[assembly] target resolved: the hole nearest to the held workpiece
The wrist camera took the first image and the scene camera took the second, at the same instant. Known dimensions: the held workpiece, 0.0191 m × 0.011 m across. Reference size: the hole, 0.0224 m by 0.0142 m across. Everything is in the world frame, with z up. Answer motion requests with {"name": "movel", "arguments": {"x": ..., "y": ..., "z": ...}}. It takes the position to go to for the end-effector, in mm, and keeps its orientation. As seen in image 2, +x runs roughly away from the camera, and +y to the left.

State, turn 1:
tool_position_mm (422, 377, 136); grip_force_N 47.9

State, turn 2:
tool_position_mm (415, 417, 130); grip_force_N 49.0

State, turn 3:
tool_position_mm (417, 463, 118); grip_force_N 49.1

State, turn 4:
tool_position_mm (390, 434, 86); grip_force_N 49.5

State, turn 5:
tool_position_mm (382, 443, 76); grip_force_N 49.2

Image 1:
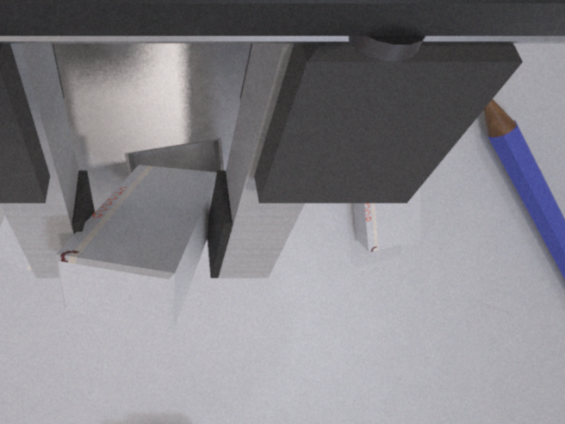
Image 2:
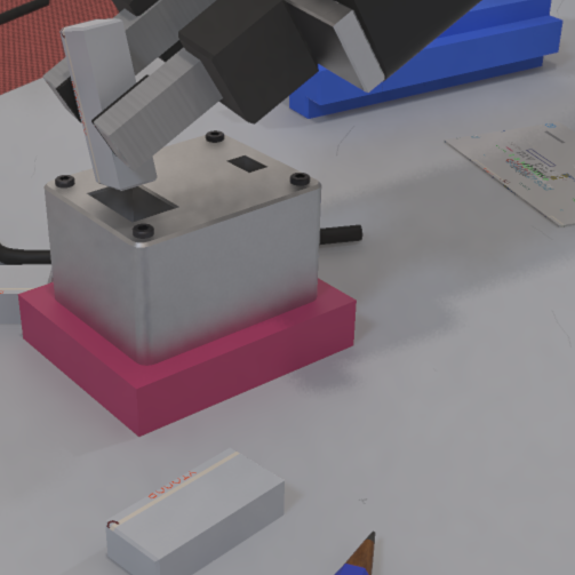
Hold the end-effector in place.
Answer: {"name": "movel", "arguments": {"x": 382, "y": 443, "z": 76}}

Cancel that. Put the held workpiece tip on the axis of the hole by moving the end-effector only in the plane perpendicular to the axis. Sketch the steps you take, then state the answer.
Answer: Now at (382, 443, 76)
Move by (1, -1, 0)
x: 382 + 1 = 383
y: 443 - 1 = 442
z: 76 + 0 = 76
Final answer: {"name": "movel", "arguments": {"x": 383, "y": 442, "z": 76}}

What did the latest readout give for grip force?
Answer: 49.2 N
